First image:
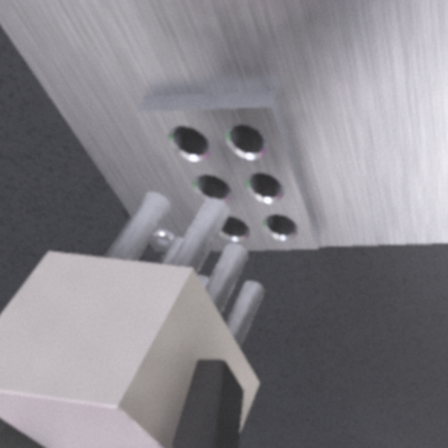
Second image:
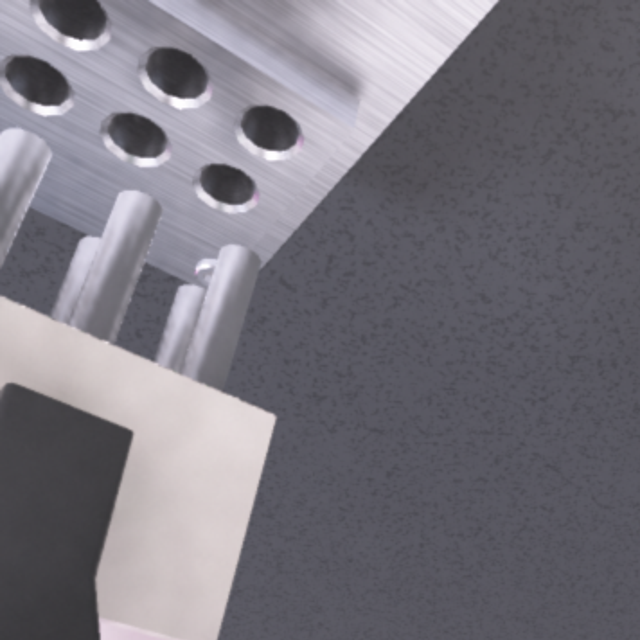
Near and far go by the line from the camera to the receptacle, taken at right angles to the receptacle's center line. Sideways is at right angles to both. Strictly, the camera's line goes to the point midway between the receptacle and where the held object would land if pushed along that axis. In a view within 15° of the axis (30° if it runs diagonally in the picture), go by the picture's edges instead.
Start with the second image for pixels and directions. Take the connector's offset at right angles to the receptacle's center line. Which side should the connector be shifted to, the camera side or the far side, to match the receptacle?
The camera side, 2.8 mm.
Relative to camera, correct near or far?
Near
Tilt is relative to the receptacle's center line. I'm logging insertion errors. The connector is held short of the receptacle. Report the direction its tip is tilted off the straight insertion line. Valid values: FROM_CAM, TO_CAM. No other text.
TO_CAM
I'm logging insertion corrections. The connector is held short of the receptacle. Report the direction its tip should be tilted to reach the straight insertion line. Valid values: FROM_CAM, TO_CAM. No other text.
FROM_CAM
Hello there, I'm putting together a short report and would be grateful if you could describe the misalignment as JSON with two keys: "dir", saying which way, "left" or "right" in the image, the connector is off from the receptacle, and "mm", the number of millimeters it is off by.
{"dir": "right", "mm": 0.9}
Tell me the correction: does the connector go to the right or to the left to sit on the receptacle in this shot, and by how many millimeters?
To the left, 0.9 millimeters
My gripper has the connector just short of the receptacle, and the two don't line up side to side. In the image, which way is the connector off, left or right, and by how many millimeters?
Right, 0.9 mm
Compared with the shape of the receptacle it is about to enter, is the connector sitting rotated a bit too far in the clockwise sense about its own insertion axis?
Yes
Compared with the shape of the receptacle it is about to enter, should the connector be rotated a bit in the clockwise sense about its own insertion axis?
No
